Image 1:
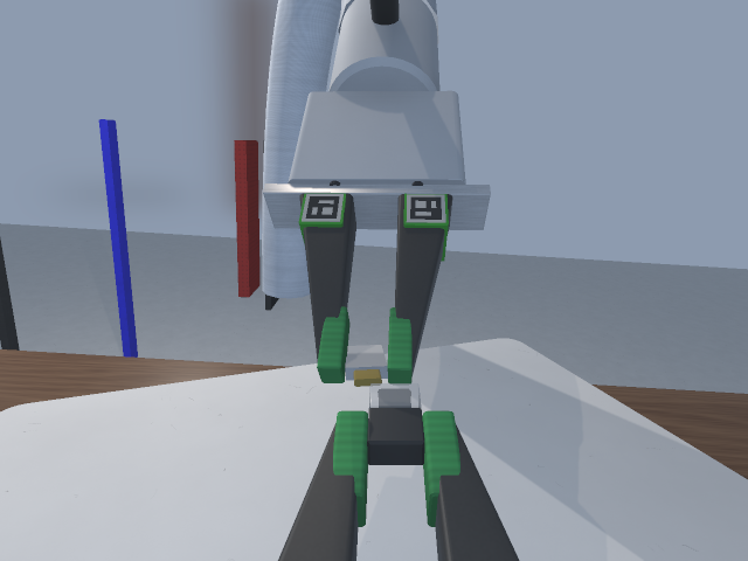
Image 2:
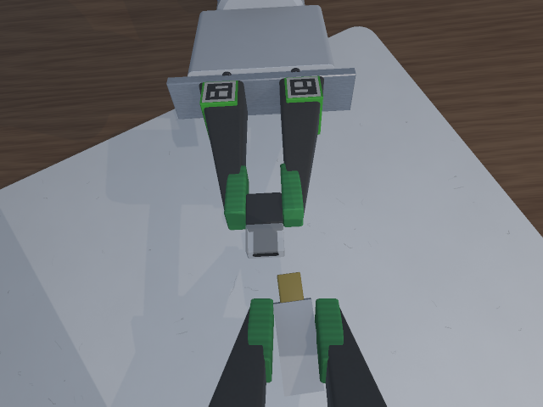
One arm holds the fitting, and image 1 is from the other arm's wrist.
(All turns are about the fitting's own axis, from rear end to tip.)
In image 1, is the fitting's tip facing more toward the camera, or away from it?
Toward
